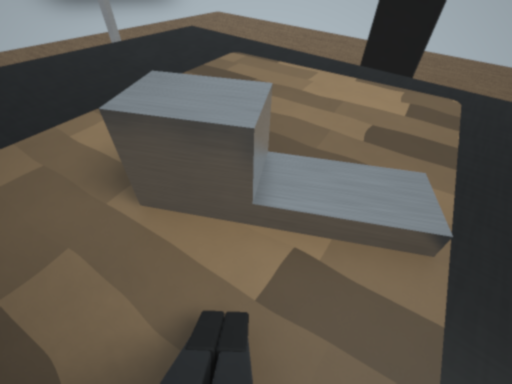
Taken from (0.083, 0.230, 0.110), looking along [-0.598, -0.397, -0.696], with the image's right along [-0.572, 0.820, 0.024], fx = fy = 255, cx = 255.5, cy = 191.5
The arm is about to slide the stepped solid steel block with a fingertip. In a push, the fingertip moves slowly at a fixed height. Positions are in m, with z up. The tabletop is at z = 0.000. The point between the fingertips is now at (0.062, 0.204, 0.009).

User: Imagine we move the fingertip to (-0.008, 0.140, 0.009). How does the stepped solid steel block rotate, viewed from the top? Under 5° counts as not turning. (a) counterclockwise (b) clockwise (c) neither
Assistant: b

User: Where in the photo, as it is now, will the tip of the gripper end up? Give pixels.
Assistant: (218, 166)

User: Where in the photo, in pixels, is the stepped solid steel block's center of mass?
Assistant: (243, 162)
